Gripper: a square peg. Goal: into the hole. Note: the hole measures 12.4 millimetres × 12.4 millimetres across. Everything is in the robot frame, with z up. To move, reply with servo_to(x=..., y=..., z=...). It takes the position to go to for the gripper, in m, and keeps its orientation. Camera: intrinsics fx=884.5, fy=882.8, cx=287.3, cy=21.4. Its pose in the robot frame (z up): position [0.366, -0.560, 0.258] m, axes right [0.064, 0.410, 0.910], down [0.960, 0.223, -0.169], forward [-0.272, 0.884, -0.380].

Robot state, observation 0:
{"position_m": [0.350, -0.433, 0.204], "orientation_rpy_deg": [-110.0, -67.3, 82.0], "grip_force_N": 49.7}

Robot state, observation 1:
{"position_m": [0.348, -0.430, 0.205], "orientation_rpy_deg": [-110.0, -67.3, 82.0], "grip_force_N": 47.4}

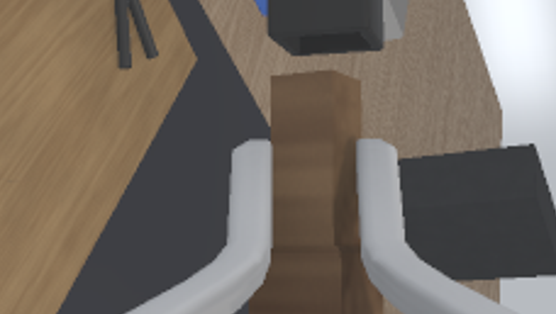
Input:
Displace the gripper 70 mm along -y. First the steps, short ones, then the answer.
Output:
Now at [0.348, -0.430, 0.205]
Move by [0.000, -0.070, 0.000]
x: 0.348 + 0.000 = 0.348
y: -0.430 - 0.070 = -0.500
z: 0.205 + 0.000 = 0.205
Answer: servo_to(x=0.348, y=-0.500, z=0.205)

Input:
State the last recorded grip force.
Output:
47.4 N
